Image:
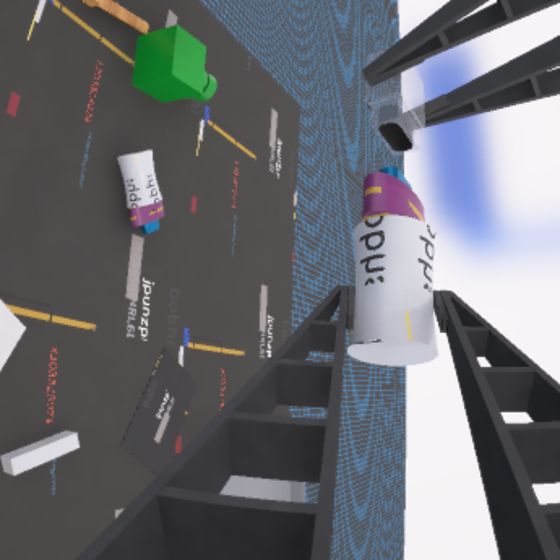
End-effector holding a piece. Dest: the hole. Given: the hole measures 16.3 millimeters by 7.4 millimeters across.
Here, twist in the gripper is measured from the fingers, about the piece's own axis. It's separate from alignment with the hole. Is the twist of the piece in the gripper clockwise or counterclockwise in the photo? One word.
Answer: counterclockwise
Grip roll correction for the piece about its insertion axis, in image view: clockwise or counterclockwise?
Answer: clockwise
